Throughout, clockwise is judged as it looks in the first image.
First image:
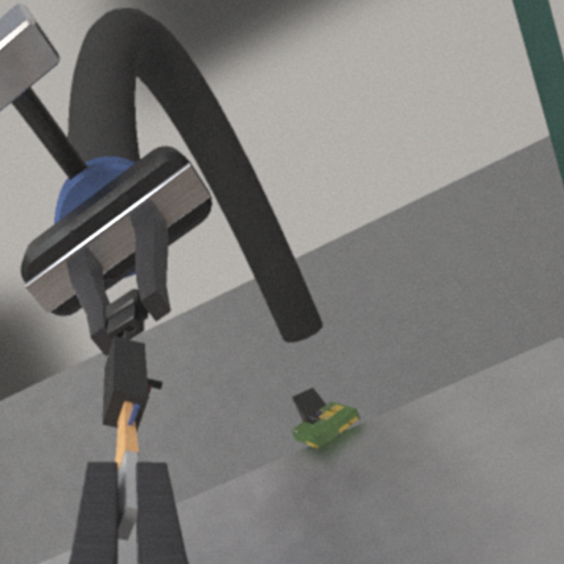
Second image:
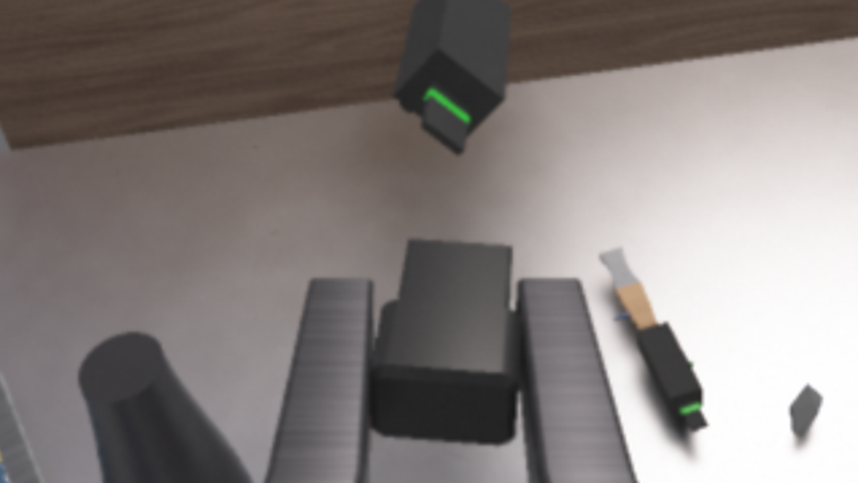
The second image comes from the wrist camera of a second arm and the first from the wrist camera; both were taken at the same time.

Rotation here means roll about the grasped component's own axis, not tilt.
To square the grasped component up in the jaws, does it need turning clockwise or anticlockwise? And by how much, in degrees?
anticlockwise, 14.4°
